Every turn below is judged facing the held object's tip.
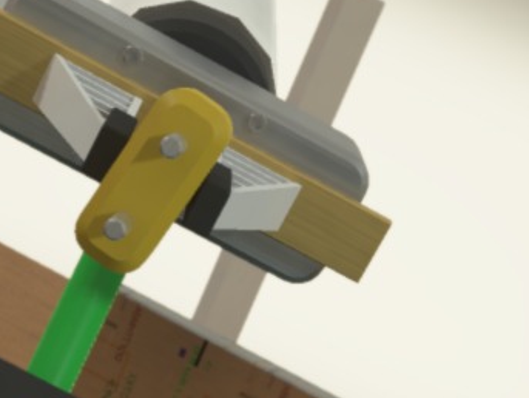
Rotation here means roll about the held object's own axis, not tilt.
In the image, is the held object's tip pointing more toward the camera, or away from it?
Toward
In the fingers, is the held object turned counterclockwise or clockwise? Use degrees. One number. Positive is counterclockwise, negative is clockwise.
-7
